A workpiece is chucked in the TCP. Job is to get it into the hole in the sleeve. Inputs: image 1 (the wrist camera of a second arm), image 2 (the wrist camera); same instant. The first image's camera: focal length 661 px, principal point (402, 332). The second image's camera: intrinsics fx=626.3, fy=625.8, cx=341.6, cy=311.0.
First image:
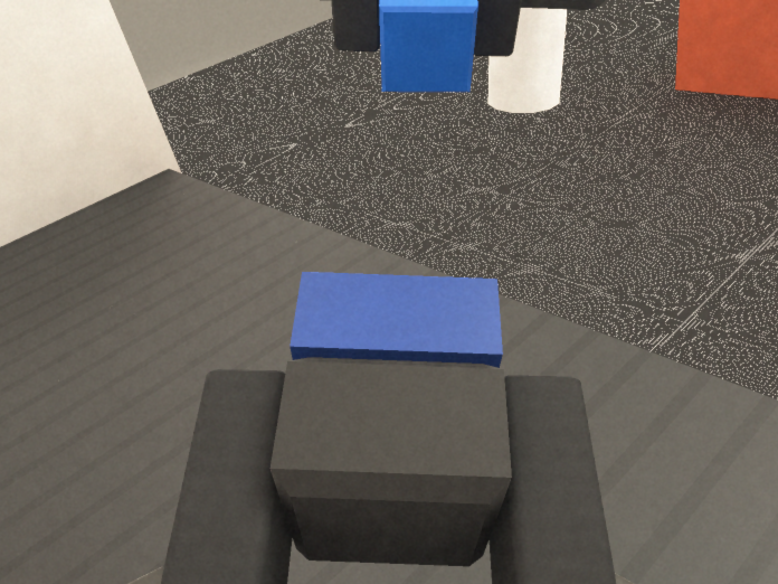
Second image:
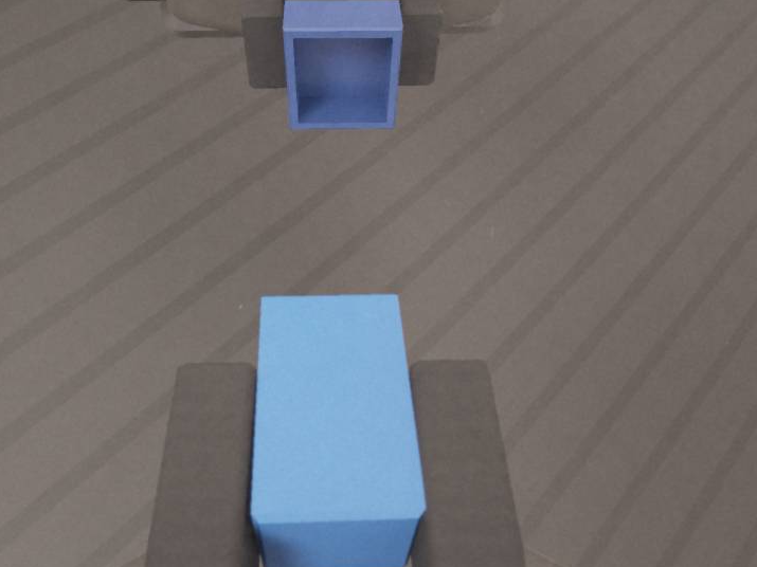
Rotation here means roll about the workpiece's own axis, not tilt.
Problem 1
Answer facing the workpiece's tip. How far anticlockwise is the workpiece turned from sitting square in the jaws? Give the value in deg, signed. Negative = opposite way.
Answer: 1.3

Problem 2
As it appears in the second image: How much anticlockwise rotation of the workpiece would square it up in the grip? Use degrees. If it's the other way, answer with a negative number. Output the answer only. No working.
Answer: 1.3
